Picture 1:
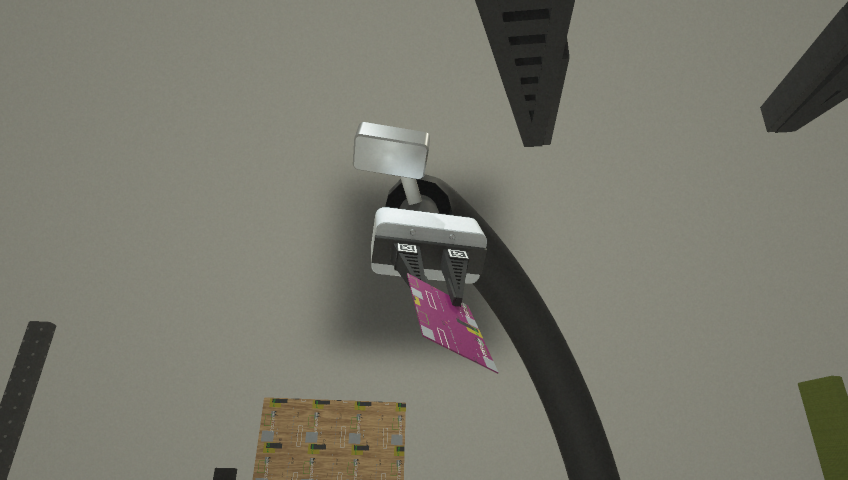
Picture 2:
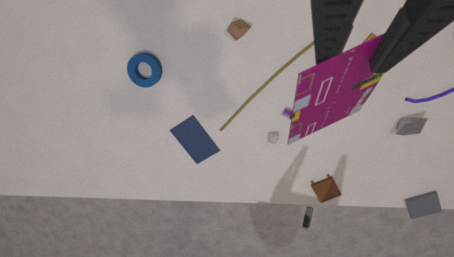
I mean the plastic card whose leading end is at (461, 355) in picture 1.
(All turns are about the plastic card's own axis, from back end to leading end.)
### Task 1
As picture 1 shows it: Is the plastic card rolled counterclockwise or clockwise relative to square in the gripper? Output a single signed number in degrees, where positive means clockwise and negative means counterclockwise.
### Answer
+24
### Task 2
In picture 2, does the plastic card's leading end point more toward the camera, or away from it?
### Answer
Away
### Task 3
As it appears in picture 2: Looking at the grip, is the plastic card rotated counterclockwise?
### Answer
Yes
